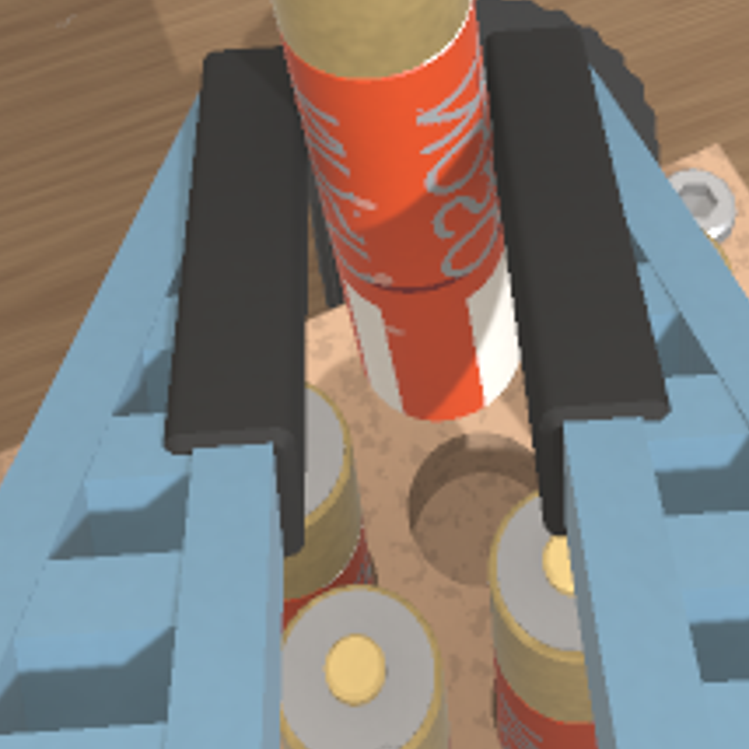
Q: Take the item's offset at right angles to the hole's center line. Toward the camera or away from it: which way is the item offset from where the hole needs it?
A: Toward
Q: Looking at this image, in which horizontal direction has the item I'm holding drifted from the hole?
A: To the left.
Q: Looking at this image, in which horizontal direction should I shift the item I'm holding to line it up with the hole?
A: To the right.
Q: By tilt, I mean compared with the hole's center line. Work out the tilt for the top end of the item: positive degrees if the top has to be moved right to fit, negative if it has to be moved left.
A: +3°
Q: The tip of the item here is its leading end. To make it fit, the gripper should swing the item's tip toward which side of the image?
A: Left
